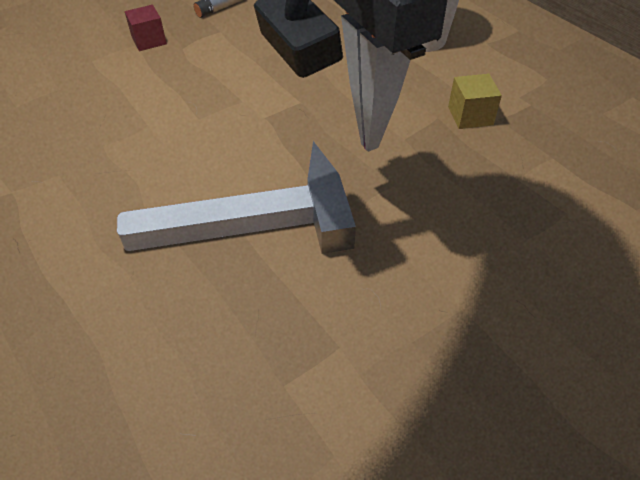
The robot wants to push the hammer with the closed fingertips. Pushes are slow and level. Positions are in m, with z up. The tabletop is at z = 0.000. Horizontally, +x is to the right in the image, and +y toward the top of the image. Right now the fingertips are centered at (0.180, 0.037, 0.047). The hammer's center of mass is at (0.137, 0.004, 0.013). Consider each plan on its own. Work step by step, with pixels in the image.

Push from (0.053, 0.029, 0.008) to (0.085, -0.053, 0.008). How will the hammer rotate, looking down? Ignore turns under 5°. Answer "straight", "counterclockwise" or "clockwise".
Center of mass: (317, 203)
Path: (223, 187) to (252, 261)
Looking along the push, its line passes 0.069 m right of the center of mass.
Pushing on the right turns it counterclockwise.
Answer: counterclockwise

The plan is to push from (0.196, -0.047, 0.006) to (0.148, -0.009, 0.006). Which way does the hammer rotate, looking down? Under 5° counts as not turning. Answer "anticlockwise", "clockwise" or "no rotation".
Center of mass: (317, 203)
Path: (391, 256) to (332, 220)
Looking along the push, its line passes 0.002 m left of the center of mass.
The fingertip meets that side 51° from head-on, so it slides along it, and the force ends up left of the center of mass.
That turns it clockwise.
Answer: clockwise

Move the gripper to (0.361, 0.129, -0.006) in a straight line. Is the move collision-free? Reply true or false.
Path of the gripper's tip: (369, 147) to (541, 124)
Height above the table: 0.047 m to -0.006 m
After 0.187 m, a finger hits the table at (522, 127).
Answer: false
